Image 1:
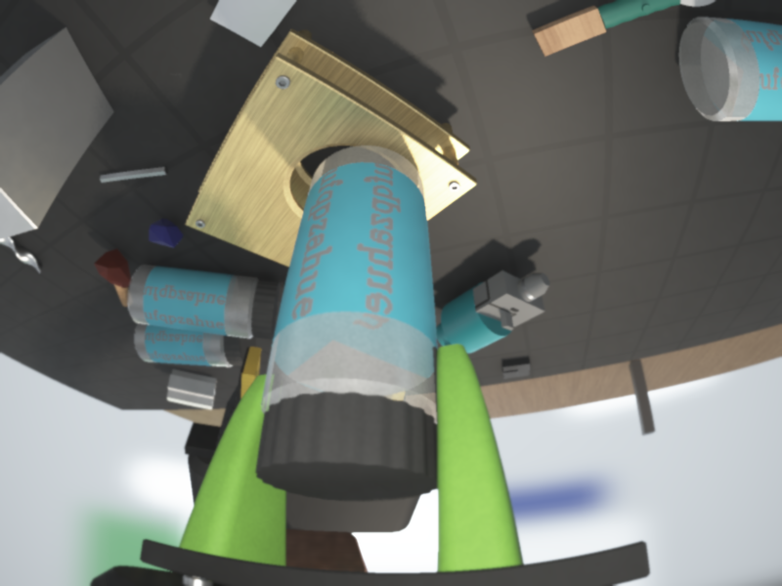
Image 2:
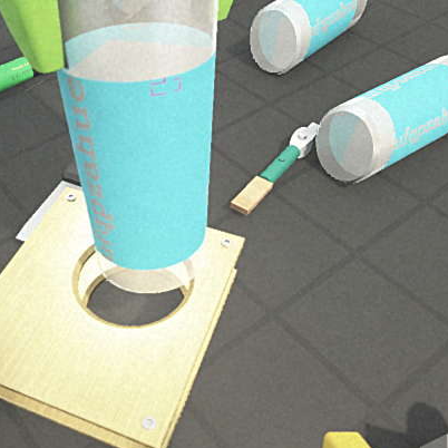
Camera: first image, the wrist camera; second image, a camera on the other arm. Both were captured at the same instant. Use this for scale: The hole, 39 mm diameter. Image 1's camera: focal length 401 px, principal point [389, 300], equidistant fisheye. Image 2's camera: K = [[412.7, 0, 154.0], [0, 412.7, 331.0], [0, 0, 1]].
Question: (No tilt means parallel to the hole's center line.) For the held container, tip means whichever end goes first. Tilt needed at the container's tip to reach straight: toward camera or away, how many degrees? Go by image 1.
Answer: Toward, 8°

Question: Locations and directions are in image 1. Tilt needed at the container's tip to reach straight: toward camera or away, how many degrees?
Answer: Toward, 8°

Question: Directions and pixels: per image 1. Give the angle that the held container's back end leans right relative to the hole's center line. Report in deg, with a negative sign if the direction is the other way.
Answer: -1

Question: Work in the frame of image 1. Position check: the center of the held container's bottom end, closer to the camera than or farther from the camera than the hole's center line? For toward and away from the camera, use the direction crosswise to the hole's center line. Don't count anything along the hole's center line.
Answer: Closer

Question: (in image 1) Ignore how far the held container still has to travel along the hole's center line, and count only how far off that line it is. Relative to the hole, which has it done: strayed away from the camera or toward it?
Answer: toward

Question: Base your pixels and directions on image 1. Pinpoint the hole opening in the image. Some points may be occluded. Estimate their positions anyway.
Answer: [345, 193]

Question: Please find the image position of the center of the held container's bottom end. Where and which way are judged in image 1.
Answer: [367, 191]

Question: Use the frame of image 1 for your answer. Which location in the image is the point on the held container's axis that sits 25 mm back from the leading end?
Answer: [363, 242]

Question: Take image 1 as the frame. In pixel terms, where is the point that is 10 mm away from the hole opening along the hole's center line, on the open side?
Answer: [343, 215]

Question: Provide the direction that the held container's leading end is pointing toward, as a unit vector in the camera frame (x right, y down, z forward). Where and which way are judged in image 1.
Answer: [0.01, -0.78, 0.63]

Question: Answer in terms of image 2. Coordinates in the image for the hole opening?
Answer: [133, 275]

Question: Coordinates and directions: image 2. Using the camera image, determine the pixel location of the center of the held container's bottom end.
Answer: [151, 258]

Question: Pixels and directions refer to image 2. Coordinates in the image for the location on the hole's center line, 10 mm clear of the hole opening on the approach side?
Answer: [131, 256]

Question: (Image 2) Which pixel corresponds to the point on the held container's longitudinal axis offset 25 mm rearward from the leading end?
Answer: [146, 195]

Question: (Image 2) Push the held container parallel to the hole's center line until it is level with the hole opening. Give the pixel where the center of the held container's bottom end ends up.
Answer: [151, 263]

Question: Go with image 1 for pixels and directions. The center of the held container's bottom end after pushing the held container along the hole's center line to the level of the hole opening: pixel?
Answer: [367, 185]
